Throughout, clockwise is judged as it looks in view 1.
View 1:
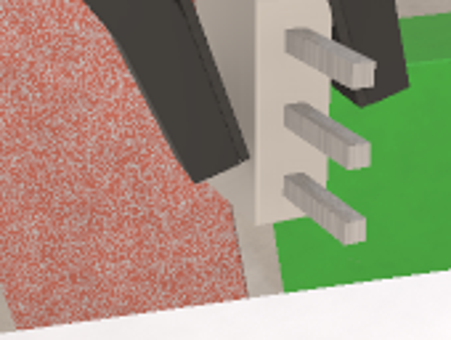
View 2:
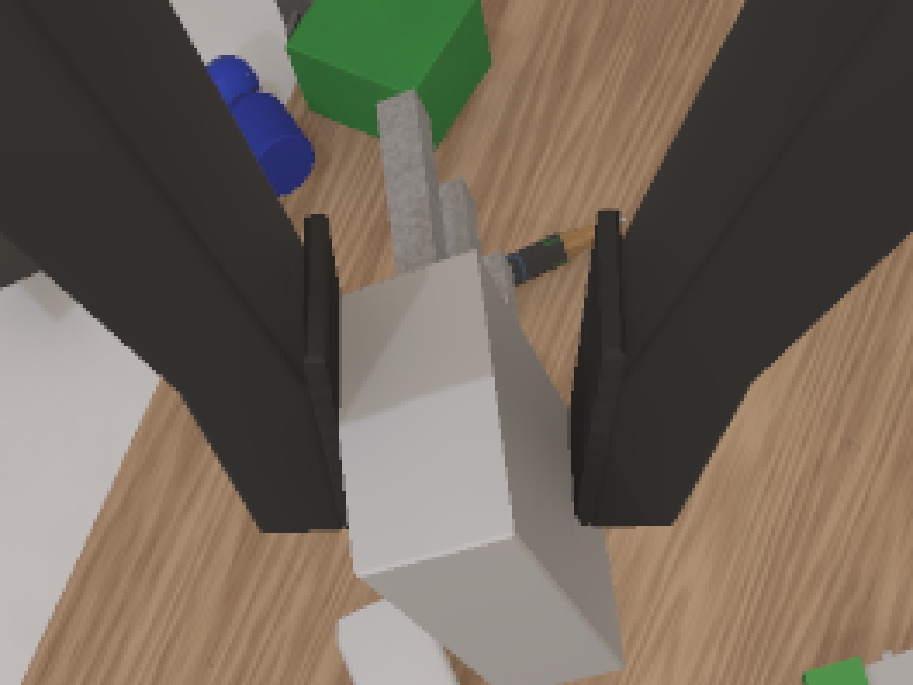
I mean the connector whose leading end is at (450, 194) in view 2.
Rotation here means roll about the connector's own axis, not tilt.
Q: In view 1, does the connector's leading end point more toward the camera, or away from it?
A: Toward
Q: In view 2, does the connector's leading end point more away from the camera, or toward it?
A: Away
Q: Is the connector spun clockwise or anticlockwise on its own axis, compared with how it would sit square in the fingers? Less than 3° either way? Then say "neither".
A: Clockwise
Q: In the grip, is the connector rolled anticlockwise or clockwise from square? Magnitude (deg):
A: Clockwise, 19.4°
